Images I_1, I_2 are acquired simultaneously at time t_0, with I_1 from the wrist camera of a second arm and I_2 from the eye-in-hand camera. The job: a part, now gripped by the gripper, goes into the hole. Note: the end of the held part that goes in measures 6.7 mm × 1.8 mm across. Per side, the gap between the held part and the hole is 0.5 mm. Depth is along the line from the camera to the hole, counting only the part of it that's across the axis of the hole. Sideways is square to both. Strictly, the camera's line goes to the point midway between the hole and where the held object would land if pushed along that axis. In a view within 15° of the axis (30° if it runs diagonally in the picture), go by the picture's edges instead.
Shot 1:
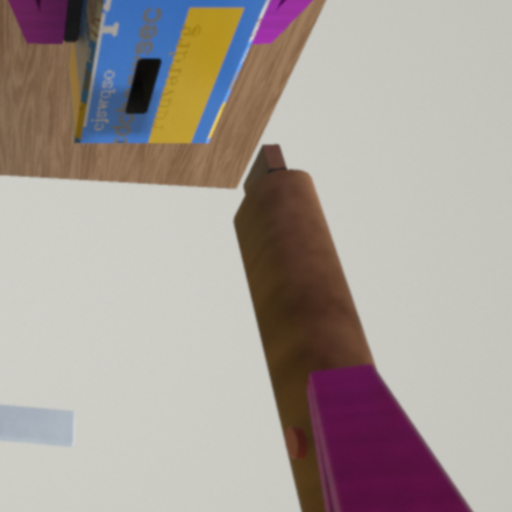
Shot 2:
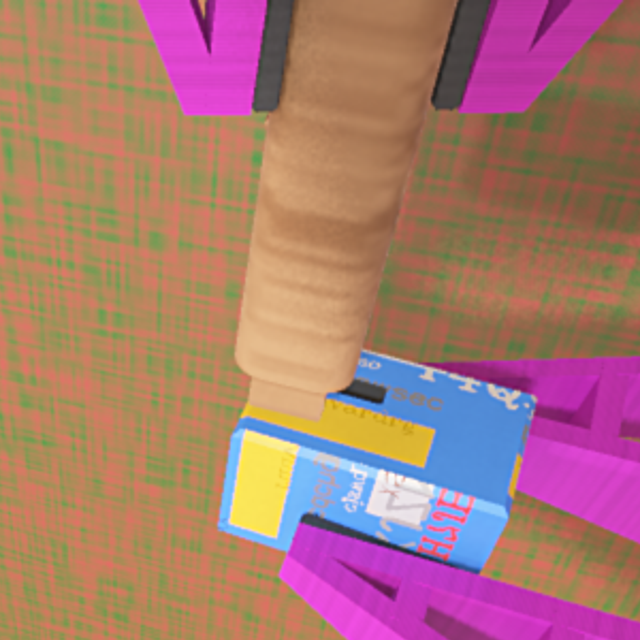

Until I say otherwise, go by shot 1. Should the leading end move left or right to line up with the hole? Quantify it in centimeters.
left, 0.99 cm
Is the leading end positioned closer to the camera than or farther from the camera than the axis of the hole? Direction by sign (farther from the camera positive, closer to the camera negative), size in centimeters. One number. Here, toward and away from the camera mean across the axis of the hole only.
+0.95
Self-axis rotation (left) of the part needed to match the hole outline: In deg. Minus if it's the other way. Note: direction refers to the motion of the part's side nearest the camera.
-3
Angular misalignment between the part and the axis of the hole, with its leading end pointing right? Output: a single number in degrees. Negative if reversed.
+1
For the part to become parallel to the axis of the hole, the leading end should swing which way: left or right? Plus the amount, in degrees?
left, 1°
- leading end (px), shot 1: (259, 164)
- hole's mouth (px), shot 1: (142, 87)
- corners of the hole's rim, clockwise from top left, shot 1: (137, 58), (162, 58), (146, 114), (124, 114)
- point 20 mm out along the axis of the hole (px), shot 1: (168, 229)
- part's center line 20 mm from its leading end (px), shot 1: (304, 321)
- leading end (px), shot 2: (285, 407)
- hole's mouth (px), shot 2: (349, 386)
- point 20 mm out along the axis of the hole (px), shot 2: (394, 220)
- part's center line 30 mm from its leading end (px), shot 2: (351, 86)
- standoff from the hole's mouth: 0.79 cm
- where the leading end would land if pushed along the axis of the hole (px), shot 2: (273, 464)
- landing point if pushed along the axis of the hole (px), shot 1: (244, 115)
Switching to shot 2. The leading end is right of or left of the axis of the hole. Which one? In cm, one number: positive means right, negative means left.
-0.54
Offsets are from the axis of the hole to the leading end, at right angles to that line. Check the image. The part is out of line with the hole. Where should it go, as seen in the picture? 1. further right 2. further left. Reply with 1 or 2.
1
